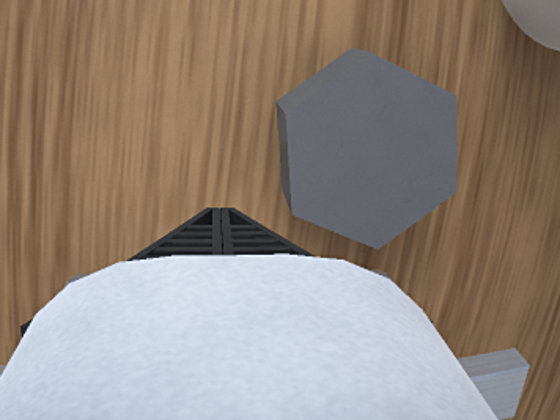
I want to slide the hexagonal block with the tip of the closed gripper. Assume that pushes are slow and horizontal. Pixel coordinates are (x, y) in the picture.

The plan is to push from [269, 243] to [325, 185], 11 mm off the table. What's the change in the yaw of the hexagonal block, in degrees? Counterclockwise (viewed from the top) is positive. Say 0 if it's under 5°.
0
